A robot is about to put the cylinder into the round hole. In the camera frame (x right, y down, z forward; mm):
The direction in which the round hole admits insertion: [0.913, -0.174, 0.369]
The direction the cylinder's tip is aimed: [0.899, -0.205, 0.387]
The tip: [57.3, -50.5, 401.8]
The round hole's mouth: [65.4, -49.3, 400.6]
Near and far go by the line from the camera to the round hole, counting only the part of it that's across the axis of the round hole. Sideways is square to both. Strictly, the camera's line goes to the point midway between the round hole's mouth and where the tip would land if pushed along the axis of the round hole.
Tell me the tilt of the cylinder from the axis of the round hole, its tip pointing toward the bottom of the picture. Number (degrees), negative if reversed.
-2
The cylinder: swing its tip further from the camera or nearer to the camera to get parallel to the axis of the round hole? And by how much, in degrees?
Nearer, 1 deg
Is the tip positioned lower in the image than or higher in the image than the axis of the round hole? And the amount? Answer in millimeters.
Higher, 2.3 mm
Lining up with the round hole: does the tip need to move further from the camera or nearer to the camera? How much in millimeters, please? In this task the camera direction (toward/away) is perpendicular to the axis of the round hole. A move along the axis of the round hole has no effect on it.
Nearer, 4.2 mm
